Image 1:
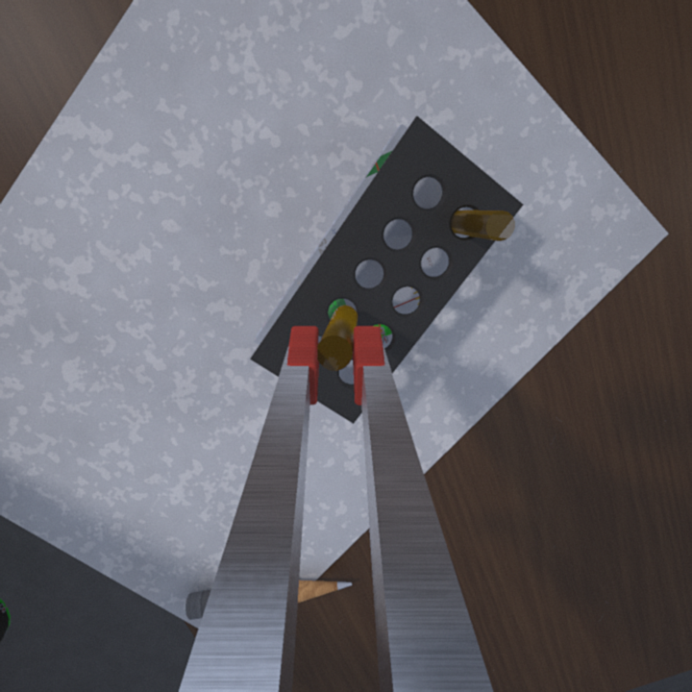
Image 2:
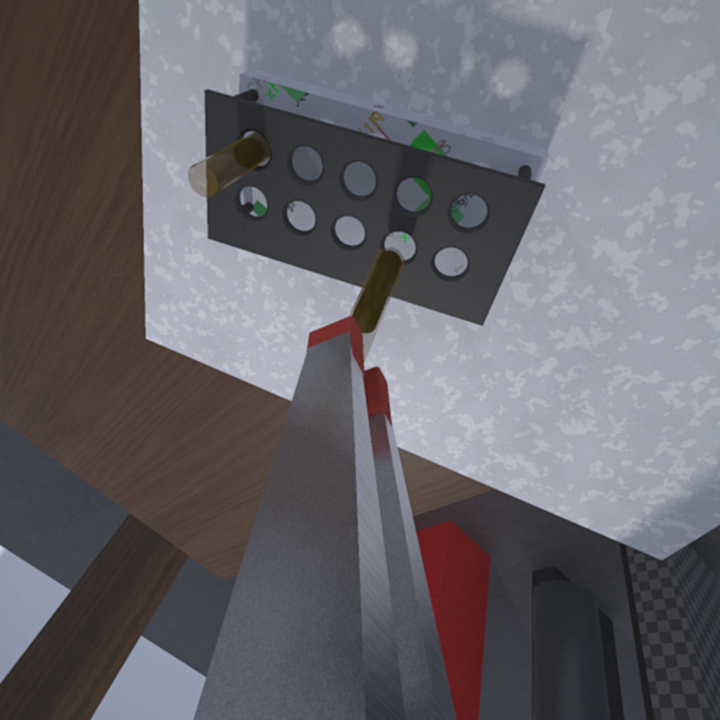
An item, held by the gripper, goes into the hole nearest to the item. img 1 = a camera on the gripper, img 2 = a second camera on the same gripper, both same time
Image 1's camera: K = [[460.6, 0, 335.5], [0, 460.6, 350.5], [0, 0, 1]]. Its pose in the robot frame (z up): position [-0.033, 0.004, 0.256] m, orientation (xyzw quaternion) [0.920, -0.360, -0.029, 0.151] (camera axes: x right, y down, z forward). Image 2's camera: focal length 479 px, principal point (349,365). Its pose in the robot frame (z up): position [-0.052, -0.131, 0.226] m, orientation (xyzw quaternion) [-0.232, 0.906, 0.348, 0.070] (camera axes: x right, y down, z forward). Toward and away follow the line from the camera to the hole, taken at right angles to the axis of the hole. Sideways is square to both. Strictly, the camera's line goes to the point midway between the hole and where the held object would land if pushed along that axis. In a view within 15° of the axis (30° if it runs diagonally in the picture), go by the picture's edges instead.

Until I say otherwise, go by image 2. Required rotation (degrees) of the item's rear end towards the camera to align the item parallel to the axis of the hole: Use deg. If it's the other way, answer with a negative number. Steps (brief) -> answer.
If it were straight, the item would be seen about 28° from end-on
It's seen about 36° from end-on
Its rear end leans 36 - 28 = 8° farther from the camera, so its tip points closer to the camera
Answer: 8
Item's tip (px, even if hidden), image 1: (345,317)
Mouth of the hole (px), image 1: (342,313)
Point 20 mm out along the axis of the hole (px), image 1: (345,323)
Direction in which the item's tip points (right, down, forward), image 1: [0.07, -0.23, 0.97]
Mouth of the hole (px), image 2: (398,248)
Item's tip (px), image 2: (391,258)
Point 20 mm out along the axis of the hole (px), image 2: (387,270)
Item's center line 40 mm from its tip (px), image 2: (362,324)
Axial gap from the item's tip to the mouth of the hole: 10.4 mm
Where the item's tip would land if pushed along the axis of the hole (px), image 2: (396,247)
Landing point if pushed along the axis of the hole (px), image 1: (343,311)
